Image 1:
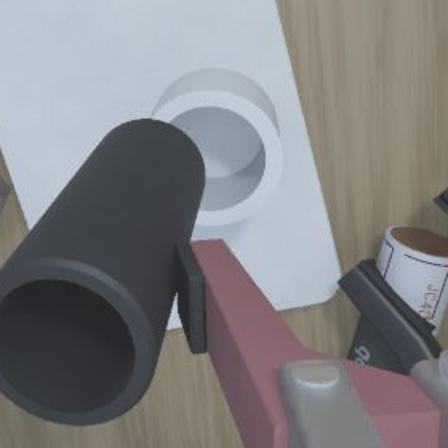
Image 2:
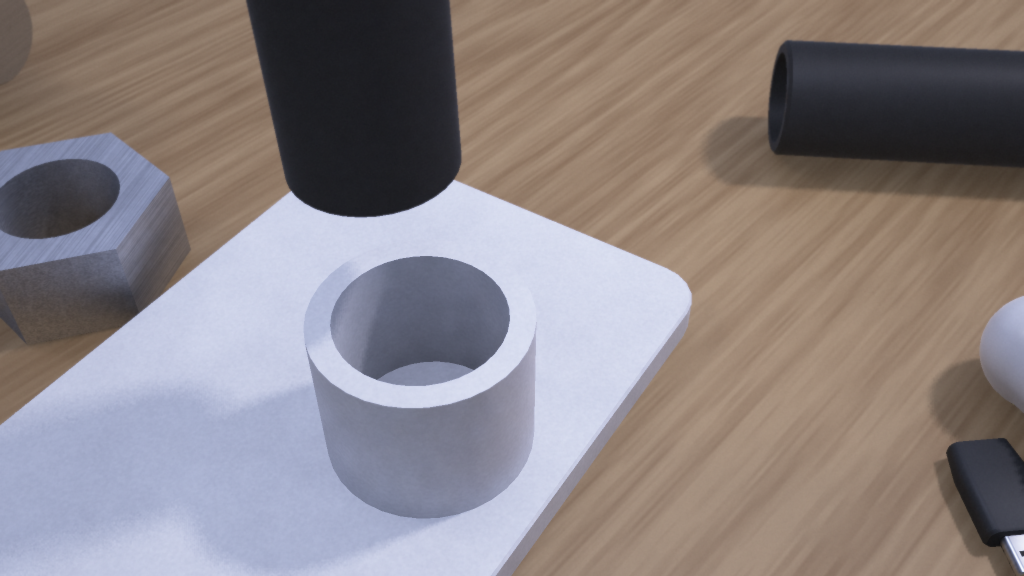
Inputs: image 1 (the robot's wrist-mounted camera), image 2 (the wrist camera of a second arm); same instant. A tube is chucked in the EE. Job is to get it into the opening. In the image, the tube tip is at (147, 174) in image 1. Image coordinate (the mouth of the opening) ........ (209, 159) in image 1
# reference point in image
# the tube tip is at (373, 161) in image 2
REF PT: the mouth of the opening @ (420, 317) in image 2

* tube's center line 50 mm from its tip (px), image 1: (99, 270)
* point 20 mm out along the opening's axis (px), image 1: (205, 186)
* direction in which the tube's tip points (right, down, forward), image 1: [0.25, -0.30, 0.92]
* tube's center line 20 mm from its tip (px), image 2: (355, 42)
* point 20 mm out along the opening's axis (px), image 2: (411, 220)
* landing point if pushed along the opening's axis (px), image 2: (386, 265)
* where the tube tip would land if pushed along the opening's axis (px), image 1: (157, 147)
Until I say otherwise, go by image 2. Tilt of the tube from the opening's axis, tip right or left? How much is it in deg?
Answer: right, 1°
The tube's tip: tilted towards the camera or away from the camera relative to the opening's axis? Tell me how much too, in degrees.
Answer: towards, 2°
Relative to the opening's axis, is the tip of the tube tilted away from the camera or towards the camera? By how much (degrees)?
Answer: towards, 2°
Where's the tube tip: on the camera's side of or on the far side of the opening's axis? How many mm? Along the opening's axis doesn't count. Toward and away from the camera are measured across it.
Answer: far side, 12.6 mm
